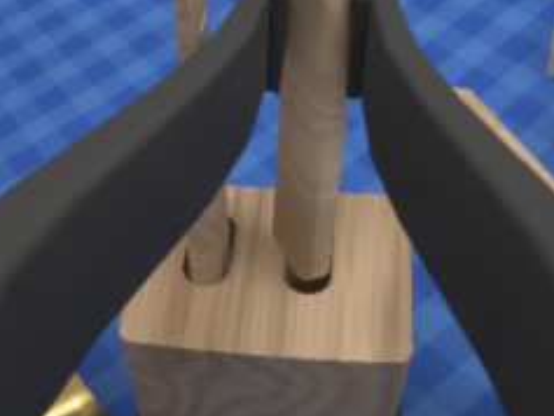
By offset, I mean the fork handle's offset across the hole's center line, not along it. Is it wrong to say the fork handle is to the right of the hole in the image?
Yes
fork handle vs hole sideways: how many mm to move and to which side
2 mm, right
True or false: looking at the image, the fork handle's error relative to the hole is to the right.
False
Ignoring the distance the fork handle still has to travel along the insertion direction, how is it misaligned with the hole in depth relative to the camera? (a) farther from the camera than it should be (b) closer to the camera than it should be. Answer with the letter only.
b
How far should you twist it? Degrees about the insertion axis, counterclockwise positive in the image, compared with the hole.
-32
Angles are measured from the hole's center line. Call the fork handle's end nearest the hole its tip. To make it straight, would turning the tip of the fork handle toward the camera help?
No
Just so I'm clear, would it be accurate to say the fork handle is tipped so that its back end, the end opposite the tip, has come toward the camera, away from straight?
No
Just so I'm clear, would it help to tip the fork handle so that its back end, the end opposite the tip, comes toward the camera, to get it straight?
Yes
